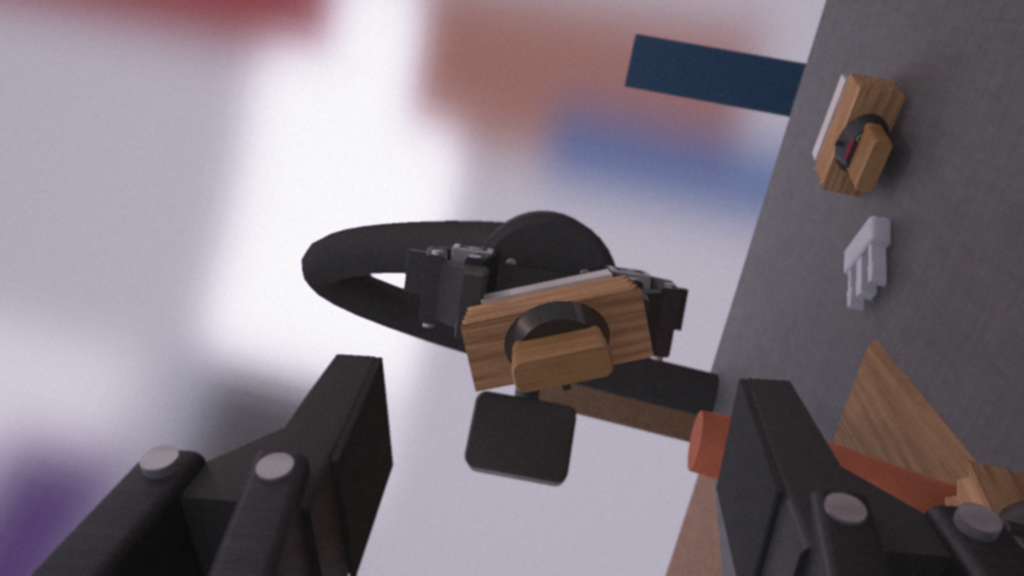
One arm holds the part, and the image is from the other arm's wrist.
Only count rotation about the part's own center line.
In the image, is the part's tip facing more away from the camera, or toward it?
Toward

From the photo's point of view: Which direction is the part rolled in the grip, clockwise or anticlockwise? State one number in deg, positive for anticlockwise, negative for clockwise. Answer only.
20.1

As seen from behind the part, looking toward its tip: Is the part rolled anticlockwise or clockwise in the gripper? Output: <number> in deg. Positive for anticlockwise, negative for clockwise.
-20.1

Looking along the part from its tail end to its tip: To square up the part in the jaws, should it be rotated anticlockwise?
Yes

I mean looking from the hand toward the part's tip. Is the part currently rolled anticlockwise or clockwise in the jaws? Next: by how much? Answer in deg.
Clockwise, 20.1 degrees
